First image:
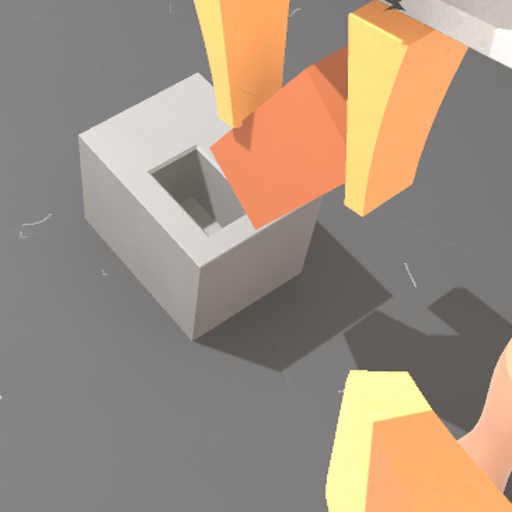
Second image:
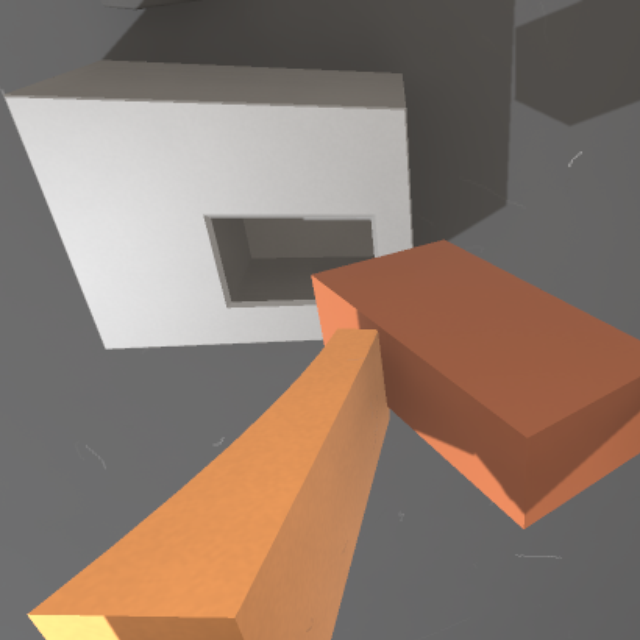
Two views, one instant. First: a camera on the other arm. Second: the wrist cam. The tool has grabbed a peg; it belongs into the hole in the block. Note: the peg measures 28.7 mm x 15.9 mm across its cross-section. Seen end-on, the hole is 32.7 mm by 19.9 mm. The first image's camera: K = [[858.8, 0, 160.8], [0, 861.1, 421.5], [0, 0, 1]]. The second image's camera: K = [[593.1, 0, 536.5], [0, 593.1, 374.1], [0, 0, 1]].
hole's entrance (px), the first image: [202, 189]
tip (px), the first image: [251, 177]
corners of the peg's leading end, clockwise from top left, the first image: [209, 147], [248, 125], [293, 206], [255, 230]
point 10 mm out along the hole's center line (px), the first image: [205, 168]
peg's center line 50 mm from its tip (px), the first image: [338, 120]
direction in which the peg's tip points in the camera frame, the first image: [-0.35, 0.03, 0.94]
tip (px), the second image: [386, 293]
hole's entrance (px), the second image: [299, 262]
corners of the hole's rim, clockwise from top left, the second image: [209, 219], [370, 218], [378, 299], [230, 304]
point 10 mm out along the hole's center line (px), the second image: [293, 281]
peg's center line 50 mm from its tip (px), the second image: [559, 410]
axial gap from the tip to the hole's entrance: 21.6 mm
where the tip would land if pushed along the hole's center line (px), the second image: [387, 250]
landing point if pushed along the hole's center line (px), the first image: [244, 222]
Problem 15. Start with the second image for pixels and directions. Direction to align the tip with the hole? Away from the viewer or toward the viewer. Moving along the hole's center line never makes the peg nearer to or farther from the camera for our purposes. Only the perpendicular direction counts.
away
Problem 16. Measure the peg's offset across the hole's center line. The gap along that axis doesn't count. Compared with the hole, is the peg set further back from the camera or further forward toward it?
Further forward
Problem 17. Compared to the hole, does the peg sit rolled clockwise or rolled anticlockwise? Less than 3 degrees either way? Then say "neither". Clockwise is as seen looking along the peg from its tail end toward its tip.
neither
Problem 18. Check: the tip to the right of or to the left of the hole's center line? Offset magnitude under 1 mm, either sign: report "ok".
right
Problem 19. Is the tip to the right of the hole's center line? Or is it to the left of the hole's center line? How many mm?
right, 18.2 mm
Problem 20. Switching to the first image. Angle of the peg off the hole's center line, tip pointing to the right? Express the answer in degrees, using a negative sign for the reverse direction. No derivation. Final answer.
-22
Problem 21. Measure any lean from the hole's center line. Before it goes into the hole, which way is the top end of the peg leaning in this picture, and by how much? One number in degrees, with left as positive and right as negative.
-22°
